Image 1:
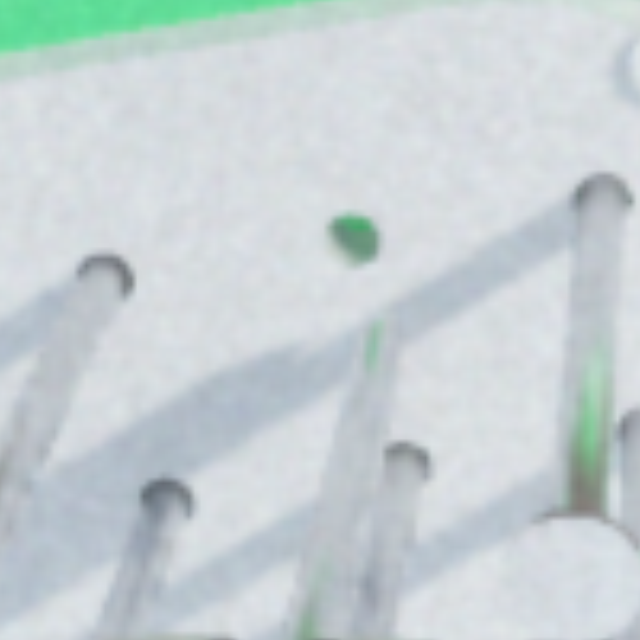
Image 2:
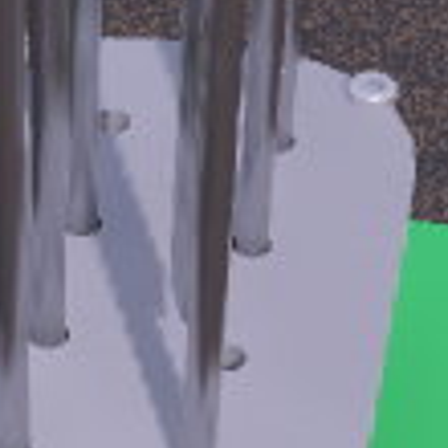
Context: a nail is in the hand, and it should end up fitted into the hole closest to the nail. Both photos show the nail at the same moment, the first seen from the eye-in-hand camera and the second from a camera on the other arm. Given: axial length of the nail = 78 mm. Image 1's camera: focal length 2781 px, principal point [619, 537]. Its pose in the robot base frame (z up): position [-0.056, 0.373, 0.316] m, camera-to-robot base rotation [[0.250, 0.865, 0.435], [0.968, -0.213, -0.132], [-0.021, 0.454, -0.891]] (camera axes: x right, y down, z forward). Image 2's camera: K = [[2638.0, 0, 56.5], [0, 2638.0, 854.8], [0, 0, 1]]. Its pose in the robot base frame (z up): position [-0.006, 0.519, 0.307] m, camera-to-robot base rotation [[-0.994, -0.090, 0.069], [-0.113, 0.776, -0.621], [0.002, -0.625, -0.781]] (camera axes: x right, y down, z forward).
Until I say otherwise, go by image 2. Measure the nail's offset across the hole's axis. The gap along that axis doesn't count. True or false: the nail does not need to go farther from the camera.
False
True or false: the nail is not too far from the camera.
True
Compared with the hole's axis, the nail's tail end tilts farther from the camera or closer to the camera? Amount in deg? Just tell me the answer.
0°
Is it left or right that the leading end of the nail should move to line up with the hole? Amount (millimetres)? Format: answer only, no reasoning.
right, 4 mm
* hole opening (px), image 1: [351, 240]
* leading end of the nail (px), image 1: [390, 317]
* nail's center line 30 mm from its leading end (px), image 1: [335, 537]
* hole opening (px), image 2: [225, 357]
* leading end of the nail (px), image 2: [185, 323]
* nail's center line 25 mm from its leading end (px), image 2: [197, 77]
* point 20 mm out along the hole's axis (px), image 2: [238, 171]
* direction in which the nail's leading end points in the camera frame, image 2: [0.00, 0.62, 0.78]
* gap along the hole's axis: 5 mm
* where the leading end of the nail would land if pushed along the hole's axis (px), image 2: [182, 368]
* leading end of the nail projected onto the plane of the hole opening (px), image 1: [397, 285]
